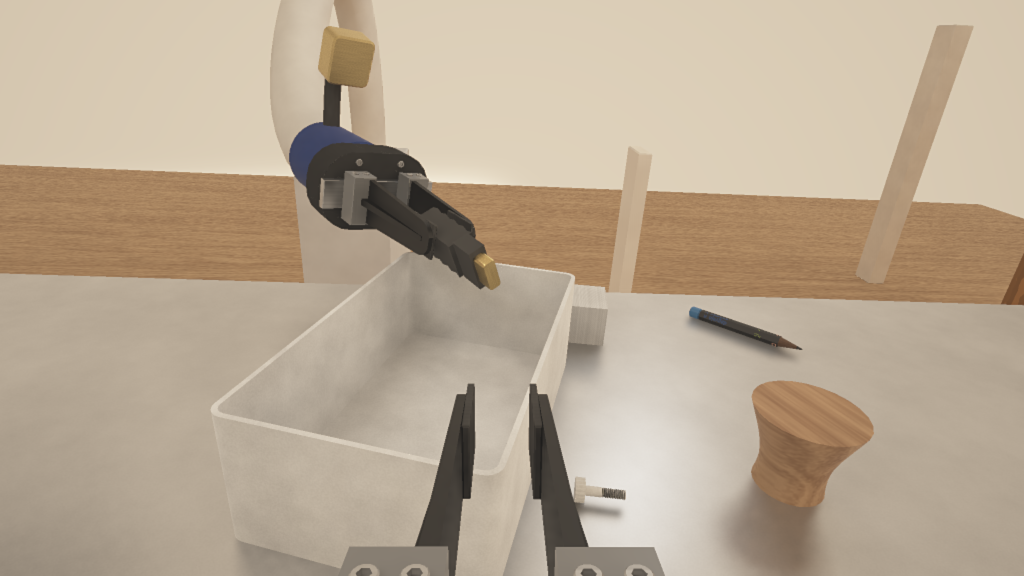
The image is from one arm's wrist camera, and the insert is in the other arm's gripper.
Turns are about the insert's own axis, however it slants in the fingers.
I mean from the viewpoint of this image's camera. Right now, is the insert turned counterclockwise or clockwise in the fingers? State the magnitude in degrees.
31° counterclockwise

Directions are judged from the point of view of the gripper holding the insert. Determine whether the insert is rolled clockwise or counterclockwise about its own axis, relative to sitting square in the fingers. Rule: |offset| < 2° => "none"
Clockwise

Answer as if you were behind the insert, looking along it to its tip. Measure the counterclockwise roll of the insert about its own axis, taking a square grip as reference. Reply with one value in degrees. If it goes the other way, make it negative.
-31
